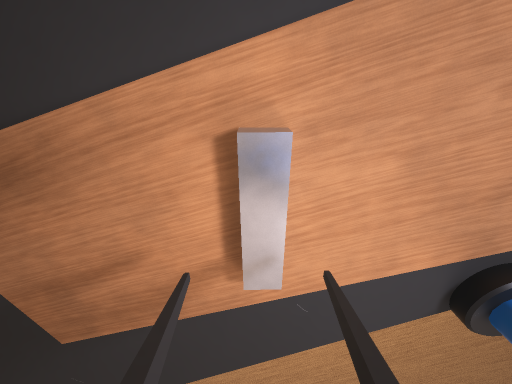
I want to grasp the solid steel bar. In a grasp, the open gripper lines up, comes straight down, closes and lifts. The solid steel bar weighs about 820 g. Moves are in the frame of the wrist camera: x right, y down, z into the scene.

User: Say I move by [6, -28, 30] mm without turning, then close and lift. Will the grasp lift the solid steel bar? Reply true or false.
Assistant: true

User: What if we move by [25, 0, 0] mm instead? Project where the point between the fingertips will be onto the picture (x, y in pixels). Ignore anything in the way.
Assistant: [293, 274]

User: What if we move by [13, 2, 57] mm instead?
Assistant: [270, 252]
